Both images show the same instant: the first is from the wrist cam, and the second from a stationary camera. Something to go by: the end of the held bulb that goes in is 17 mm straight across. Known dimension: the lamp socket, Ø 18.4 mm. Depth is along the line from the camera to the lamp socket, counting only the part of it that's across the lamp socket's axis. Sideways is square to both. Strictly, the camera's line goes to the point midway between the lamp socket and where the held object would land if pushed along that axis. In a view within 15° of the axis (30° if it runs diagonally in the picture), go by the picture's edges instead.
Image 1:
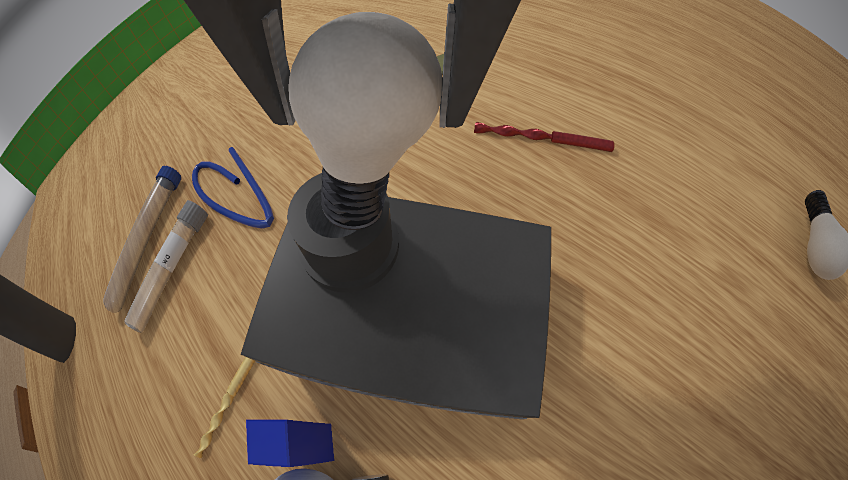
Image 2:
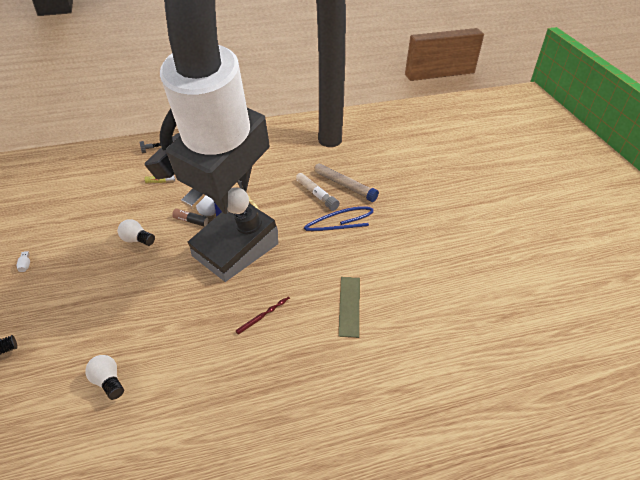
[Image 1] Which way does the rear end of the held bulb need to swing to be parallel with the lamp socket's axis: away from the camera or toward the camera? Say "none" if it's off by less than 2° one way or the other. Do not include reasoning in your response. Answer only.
Toward
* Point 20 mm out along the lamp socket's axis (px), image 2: (241, 202)
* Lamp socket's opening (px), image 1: (337, 209)
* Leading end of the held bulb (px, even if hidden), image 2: (241, 213)
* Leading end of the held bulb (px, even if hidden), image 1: (352, 207)
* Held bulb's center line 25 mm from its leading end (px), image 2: (237, 204)
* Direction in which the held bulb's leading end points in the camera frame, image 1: [-0.21, 0.61, 0.76]
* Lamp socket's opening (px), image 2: (245, 212)
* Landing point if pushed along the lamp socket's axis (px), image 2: (242, 215)
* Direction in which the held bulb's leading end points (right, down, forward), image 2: [0.05, 0.38, 0.93]
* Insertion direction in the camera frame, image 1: [-0.03, 0.47, 0.88]
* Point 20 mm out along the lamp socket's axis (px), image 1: (322, 163)
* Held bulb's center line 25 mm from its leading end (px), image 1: (360, 131)
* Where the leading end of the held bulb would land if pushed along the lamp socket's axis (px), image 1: (353, 213)

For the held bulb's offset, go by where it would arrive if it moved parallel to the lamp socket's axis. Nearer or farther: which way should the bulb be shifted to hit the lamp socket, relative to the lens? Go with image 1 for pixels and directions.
Farther
